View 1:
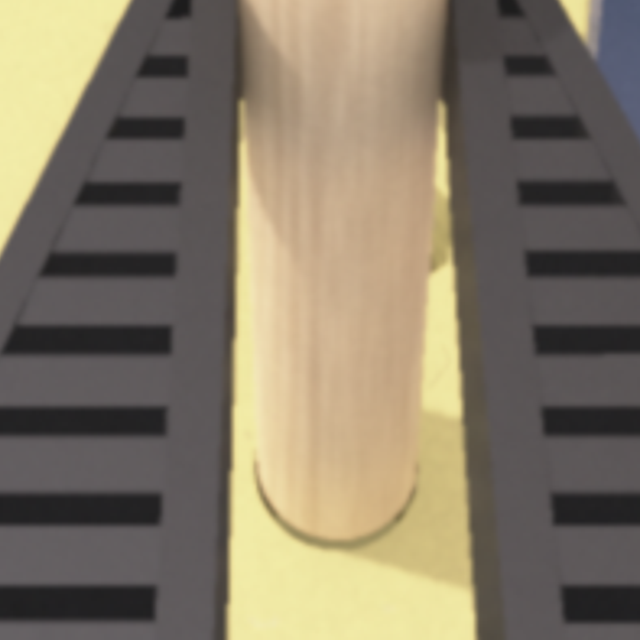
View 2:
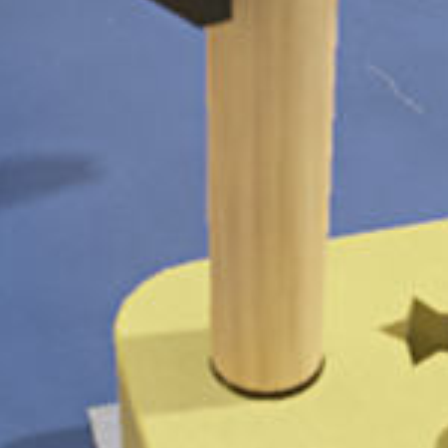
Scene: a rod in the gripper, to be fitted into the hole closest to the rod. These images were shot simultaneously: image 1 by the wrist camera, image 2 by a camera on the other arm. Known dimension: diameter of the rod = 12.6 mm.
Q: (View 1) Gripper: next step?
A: It's lined up and straight, so guide it straight in.

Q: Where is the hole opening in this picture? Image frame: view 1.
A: (336, 465)

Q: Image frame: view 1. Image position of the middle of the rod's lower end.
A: (337, 456)

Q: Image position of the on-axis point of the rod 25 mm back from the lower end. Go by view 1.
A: (339, 285)

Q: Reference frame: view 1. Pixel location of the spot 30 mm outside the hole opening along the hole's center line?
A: (338, 258)

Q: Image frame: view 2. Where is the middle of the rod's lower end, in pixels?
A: (266, 350)

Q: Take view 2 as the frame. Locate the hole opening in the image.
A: (267, 360)

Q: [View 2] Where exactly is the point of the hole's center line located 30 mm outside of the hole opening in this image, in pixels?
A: (270, 152)

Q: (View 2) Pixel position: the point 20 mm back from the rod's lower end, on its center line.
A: (268, 214)

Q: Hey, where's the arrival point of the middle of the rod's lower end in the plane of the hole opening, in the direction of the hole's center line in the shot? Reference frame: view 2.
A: (266, 360)

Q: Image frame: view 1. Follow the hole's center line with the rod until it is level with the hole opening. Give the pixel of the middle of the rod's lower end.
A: (337, 465)

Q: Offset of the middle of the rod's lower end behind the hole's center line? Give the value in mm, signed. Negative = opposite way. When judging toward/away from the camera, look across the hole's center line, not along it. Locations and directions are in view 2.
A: 0.0
